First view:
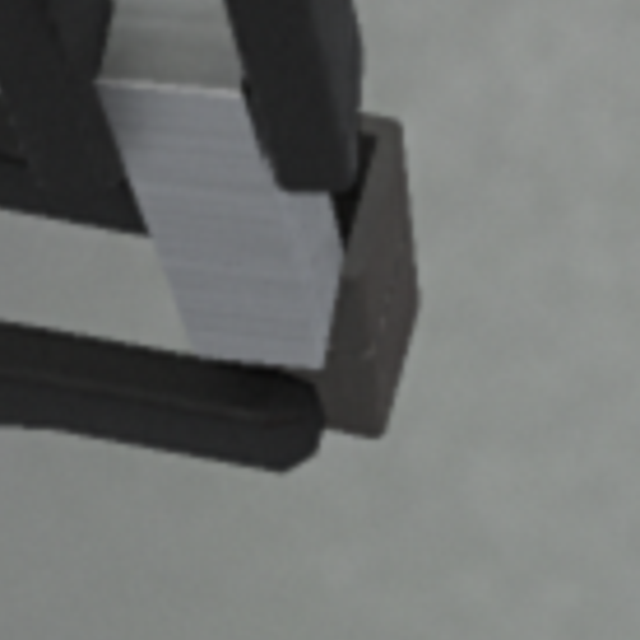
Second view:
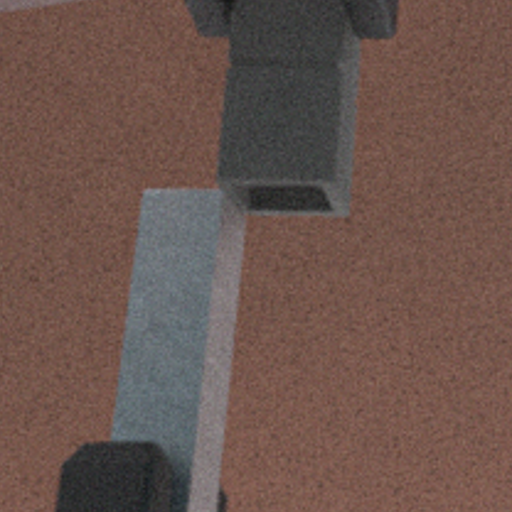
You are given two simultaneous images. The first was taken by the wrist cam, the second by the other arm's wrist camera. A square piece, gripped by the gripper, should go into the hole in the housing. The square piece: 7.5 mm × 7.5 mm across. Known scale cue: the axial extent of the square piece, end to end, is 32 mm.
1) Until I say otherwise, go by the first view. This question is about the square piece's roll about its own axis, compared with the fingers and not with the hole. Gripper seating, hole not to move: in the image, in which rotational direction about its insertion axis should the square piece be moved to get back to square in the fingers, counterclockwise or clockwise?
Counterclockwise
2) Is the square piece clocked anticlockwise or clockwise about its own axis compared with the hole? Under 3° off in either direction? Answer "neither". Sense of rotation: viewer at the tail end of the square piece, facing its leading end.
Anticlockwise
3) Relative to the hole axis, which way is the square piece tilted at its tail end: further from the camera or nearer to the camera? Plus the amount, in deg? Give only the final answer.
Further, 1°
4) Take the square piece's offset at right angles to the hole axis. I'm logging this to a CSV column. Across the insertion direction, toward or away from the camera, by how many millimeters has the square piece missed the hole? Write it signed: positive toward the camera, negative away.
7.8
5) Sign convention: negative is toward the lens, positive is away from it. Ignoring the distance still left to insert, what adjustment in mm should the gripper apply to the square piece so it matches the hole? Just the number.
7.8
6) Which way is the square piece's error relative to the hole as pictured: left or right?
Left
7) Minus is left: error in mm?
-2.8 mm
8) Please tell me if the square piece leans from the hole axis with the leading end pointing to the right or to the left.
Right
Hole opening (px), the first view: x=296, y=181
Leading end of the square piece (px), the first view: x=270, y=305
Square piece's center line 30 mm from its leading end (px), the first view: x=188, y=43
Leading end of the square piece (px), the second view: x=195, y=203
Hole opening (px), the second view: x=284, y=198
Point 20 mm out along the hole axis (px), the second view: x=265, y=418
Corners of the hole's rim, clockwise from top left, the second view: x=231, y=184, x=321, y=185, x=334, y=212, x=248, y=210
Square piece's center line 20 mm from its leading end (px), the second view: x=170, y=419
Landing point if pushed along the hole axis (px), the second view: x=196, y=199
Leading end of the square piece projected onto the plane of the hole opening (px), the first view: x=270, y=308
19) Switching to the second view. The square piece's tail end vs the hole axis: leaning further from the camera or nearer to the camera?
Nearer
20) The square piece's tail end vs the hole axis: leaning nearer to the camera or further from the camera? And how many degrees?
Nearer, 3°
